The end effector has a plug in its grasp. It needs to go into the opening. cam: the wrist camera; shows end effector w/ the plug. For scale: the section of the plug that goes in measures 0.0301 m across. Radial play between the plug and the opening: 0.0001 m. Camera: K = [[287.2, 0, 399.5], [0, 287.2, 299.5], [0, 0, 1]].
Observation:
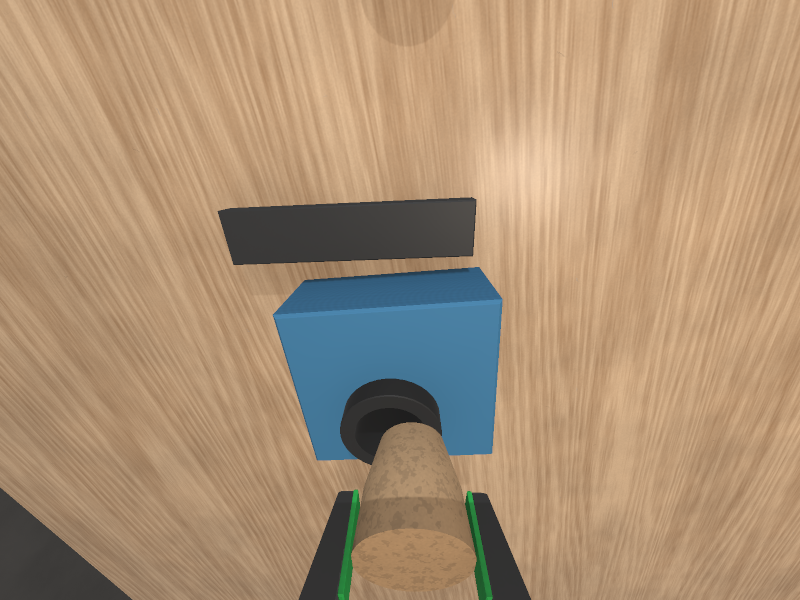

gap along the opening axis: 0.0136 m
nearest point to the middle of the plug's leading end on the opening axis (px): [388, 465]
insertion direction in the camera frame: [0.02, -0.42, 0.91]
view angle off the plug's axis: 53°
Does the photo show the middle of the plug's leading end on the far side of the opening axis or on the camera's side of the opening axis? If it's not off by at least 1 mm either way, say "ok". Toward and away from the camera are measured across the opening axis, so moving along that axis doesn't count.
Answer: camera's side
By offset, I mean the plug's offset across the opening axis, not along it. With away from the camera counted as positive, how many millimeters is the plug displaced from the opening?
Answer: -11.5 mm
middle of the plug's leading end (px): [411, 444]
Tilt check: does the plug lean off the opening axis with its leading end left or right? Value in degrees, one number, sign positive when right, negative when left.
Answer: 0
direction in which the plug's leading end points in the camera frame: [0.03, -0.44, 0.90]
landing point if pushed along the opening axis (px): [411, 415]
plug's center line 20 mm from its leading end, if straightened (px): [413, 503]
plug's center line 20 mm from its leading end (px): [412, 504]
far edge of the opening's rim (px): [390, 459]
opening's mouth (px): [390, 435]
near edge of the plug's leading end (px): [413, 422]
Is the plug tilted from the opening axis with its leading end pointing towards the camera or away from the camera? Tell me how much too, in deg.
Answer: 1° towards
